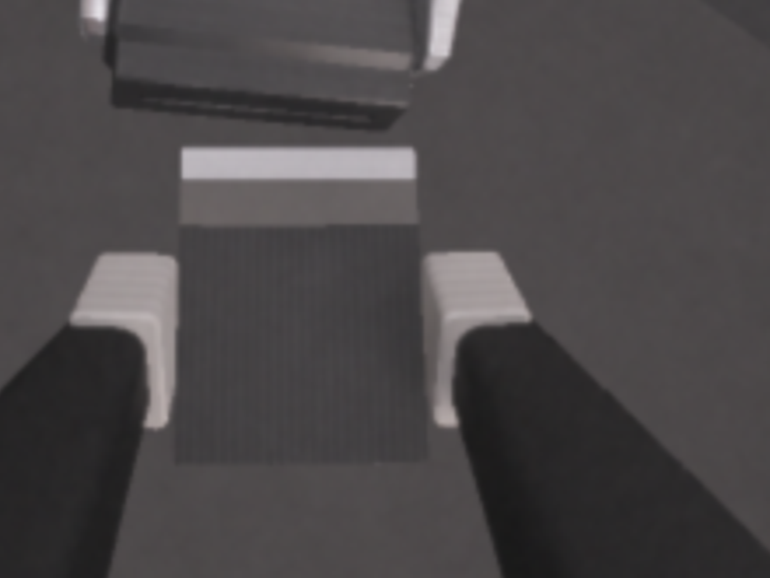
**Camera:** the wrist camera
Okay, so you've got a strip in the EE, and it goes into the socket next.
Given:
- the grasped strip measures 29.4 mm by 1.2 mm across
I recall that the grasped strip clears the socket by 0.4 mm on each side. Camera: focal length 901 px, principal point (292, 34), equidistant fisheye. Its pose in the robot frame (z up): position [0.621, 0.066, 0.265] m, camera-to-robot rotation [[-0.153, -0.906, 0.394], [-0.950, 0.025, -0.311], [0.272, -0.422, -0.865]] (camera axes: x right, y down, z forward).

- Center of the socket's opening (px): (260, 107)
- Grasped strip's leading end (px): (298, 151)
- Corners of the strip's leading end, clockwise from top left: (183, 149), (412, 148), (411, 151), (184, 152)
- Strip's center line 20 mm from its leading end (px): (299, 305)
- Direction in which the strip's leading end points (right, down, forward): [-0.01, -0.88, 0.48]
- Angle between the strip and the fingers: 51°
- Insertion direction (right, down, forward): [-0.01, -0.89, 0.46]
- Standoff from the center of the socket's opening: 5.5 mm
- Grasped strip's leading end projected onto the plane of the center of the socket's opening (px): (297, 111)
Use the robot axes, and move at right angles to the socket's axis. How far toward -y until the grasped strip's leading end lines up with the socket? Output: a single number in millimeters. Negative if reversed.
-4.9
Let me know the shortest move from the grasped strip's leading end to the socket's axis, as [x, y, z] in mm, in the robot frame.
[0.8, 4.9, -0.1]
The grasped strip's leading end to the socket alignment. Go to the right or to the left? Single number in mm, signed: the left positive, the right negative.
+4.8
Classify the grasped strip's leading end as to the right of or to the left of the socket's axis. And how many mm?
Right, 4.8 mm
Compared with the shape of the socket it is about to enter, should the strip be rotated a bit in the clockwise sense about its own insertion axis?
Yes
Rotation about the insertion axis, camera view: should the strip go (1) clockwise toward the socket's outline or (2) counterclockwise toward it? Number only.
1
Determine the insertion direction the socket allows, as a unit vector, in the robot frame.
[0.99, -0.16, -0.02]
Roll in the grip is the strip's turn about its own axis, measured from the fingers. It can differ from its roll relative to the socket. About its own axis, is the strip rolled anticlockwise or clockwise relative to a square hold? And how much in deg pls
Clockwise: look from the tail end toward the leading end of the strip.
0°
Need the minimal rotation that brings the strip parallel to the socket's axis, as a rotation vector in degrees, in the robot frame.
[0, -1, 0]
